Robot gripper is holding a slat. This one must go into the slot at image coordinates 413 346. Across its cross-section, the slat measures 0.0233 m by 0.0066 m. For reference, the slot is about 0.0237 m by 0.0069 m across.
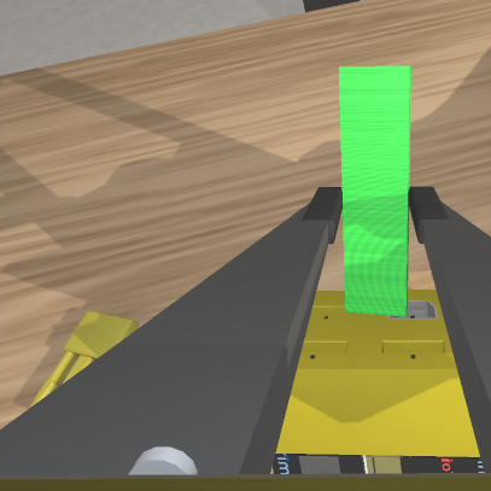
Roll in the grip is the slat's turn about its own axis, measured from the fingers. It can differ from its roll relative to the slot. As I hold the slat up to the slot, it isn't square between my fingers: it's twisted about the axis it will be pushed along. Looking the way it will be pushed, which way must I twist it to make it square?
Counterclockwise

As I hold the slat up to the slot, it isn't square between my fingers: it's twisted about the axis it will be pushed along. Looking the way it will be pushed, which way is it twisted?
Clockwise

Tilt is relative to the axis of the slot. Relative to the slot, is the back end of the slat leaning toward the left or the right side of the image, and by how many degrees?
Toward the right side, 3 degrees

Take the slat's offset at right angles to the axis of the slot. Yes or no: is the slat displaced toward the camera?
No

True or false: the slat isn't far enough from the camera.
False

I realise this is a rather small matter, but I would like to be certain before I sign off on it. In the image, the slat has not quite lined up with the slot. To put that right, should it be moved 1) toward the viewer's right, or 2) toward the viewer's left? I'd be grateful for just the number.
1

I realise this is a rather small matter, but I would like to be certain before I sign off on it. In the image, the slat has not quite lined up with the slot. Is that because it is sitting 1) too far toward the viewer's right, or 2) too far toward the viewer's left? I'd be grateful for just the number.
2

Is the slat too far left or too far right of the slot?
left

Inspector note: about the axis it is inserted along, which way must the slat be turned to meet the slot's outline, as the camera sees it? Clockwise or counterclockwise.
counterclockwise

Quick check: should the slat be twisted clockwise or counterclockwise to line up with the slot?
counterclockwise

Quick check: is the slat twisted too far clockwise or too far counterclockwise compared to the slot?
clockwise
